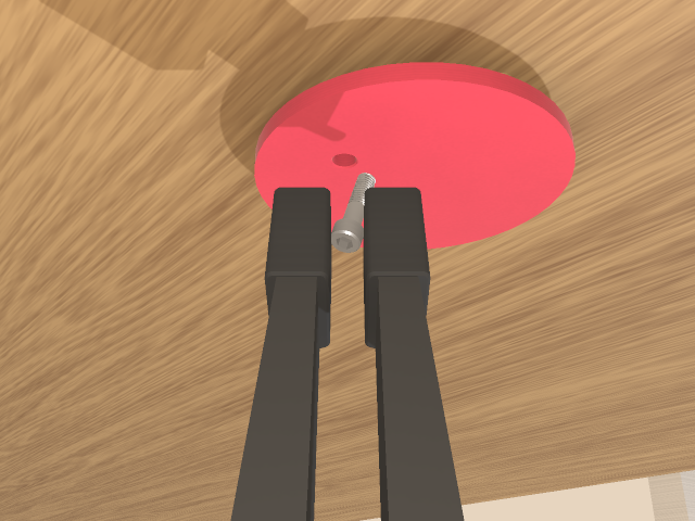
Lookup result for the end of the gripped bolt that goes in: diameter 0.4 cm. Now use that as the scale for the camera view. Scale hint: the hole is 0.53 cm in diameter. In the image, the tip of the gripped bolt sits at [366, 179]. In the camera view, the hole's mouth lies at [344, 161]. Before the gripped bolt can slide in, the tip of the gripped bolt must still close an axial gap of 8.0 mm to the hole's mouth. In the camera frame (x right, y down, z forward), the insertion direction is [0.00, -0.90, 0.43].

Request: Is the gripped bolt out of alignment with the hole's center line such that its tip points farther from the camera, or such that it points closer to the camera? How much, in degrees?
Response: farther, 16.3°

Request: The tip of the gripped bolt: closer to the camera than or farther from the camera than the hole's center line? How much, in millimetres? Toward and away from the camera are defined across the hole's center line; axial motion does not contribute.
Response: closer, 5.4 mm

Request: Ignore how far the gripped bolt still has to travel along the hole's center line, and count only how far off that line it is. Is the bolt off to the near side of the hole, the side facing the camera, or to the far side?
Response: near

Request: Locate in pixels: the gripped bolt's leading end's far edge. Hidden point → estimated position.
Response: [365, 186]

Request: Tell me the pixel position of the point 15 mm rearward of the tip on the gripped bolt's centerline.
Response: [349, 229]

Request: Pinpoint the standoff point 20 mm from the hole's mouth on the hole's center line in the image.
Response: [344, 242]

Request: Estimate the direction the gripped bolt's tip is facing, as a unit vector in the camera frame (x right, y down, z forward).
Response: [0.24, -0.73, 0.64]

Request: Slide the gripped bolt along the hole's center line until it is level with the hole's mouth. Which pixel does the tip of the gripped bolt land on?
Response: [366, 147]

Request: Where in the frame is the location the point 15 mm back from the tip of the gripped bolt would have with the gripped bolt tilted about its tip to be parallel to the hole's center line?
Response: [367, 243]

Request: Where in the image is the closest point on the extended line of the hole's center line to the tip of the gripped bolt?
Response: [344, 192]

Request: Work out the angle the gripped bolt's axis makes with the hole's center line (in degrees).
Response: 21.3°
